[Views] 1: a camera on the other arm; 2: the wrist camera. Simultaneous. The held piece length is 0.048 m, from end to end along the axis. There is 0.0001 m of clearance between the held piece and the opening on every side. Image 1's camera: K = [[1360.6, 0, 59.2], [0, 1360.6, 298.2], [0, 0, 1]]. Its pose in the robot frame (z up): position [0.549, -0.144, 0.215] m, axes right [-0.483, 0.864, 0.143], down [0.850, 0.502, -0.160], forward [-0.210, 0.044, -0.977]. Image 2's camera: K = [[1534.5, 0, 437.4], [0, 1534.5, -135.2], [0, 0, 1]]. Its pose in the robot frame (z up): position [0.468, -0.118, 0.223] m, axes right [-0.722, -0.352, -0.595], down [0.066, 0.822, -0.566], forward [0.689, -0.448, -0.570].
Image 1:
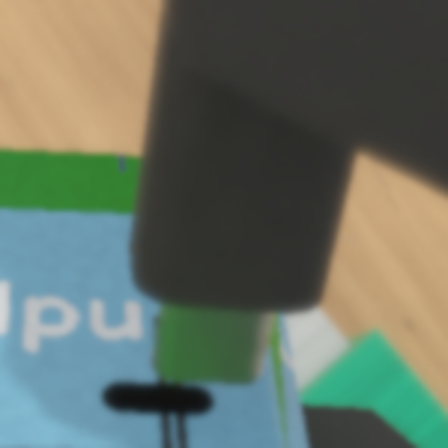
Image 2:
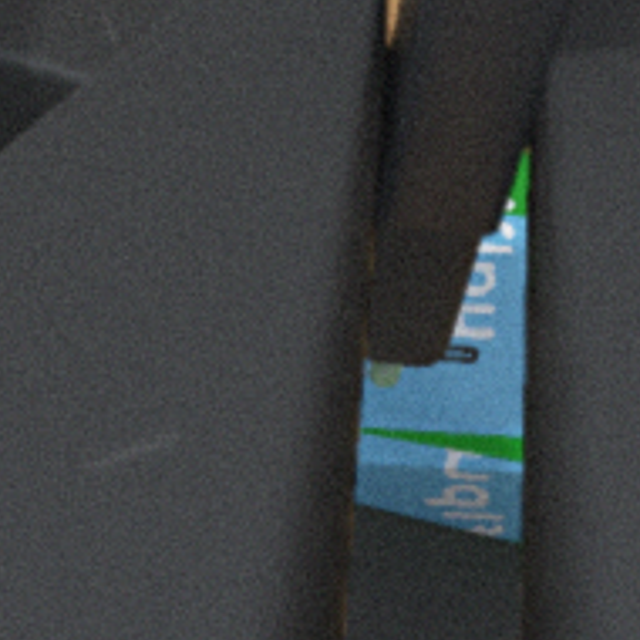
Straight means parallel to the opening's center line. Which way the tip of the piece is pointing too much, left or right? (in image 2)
It points too much to the left.

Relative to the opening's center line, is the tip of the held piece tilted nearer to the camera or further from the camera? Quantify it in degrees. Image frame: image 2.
further, 3 degrees

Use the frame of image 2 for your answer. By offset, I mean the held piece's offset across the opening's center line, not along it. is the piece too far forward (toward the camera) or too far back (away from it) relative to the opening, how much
too far forward, 2.0 mm

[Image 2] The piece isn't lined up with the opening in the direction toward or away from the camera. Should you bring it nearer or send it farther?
Farther
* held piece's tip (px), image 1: (205, 371)
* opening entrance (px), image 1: (157, 398)
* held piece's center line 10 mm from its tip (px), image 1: (241, 178)
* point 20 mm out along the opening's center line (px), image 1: (213, 18)
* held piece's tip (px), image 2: (386, 351)
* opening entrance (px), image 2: (388, 341)
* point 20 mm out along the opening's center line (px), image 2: (389, 129)
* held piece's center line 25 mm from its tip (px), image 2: (454, 87)
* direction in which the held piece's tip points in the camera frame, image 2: [-0.16, 0.73, 0.66]
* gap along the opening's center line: 1.9 mm
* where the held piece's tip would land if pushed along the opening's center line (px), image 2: (385, 369)
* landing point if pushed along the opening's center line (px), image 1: (200, 400)

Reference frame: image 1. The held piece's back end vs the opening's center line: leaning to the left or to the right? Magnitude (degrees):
right, 1 degree

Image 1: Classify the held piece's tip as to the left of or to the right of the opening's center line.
right

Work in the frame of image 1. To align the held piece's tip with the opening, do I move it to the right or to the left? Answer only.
left
